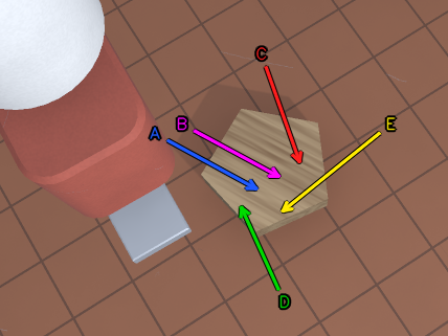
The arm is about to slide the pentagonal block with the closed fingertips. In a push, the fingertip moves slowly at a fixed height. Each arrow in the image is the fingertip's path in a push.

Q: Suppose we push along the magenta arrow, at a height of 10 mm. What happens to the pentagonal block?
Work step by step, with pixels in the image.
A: The push goes from (194, 131) to (278, 176).
In the image, it goes mostly right.
The center of mass is at (269, 170).
The push's line passes through the center of mass.
Pushing right, through the center of mass, slides it with almost no turn.
Answer: It slides along with almost no turn.
